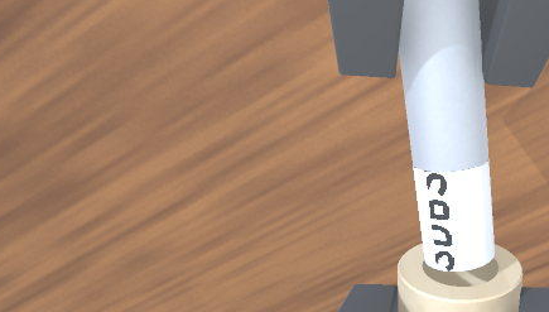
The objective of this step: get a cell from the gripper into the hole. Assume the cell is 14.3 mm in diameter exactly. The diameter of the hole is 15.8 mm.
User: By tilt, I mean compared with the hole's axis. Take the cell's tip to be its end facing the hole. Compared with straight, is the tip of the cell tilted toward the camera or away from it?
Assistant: The tip is tilted 4° toward the camera.
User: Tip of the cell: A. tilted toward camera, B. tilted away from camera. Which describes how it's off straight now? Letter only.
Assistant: A
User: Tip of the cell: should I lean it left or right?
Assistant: Left.
